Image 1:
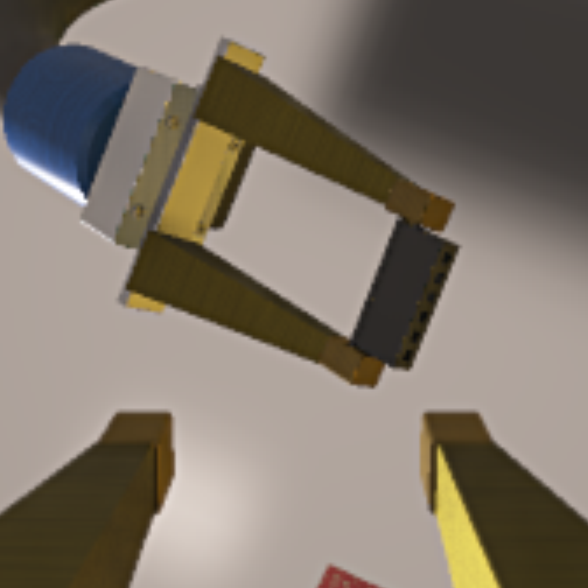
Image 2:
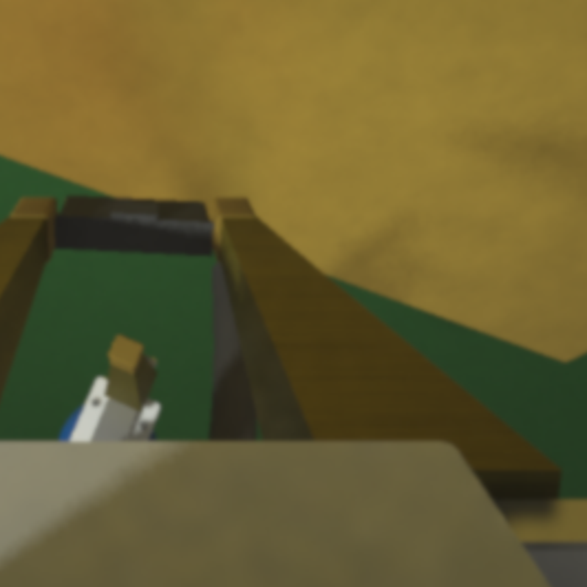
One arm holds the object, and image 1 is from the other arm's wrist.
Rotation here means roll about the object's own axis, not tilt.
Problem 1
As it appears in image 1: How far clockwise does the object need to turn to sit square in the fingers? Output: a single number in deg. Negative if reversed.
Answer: 3.0

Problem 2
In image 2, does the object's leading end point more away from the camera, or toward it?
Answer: away

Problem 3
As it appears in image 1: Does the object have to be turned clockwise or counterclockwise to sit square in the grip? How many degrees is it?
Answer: clockwise, 3.0°

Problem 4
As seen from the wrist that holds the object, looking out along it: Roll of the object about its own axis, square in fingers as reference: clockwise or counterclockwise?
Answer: clockwise
